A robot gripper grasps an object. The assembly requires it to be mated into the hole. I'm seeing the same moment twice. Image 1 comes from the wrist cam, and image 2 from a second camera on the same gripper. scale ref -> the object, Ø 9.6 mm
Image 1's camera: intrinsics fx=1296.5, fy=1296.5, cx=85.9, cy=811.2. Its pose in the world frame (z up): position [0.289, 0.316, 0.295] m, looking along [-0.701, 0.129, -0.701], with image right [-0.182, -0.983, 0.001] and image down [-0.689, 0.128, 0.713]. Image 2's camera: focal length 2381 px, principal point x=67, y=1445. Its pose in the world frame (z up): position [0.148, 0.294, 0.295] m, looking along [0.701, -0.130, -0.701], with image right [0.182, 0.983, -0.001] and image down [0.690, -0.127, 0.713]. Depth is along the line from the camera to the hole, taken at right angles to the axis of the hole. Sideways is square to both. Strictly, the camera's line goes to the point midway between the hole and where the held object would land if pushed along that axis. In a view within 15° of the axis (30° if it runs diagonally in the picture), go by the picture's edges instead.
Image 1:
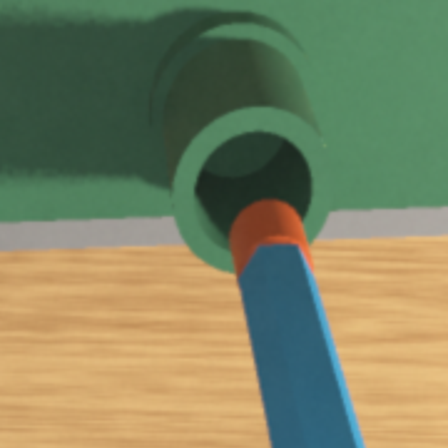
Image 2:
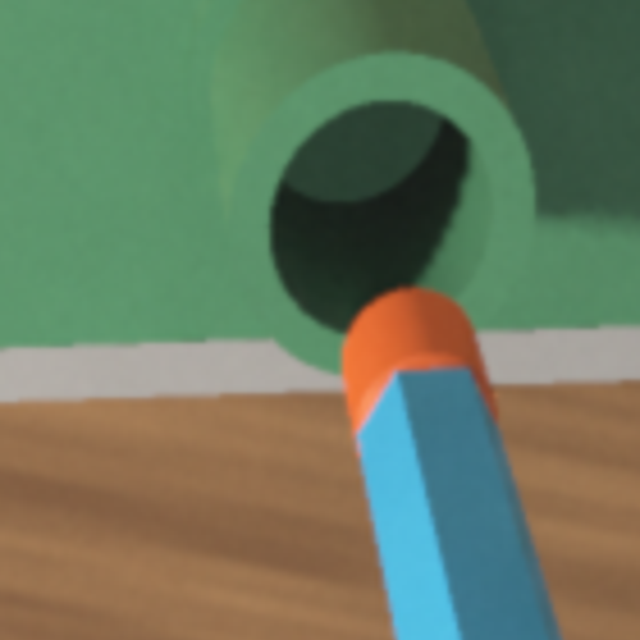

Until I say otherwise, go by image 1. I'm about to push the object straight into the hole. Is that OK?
Yes. It's lined up and straight, so guide it straight in.

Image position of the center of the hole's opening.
x=252, y=194

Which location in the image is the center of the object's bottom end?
x=265, y=234

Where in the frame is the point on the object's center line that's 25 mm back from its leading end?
x=286, y=319

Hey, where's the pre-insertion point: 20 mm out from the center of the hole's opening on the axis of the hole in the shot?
x=266, y=251

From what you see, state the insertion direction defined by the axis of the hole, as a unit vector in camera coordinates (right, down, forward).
[0.00, -0.71, 0.70]

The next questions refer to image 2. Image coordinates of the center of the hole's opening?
x=380, y=223

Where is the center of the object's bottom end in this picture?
x=408, y=353

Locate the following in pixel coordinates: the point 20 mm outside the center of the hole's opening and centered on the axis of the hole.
x=406, y=323

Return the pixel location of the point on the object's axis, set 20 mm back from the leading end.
x=438, y=474

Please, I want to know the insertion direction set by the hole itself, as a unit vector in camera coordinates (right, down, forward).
[0.00, -0.71, 0.70]

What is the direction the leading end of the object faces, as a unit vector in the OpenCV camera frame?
[0.00, -0.71, 0.70]

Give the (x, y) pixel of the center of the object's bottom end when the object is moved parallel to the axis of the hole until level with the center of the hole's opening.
x=382, y=252

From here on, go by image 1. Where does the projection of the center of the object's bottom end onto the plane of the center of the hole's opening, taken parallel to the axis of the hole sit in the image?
x=251, y=179
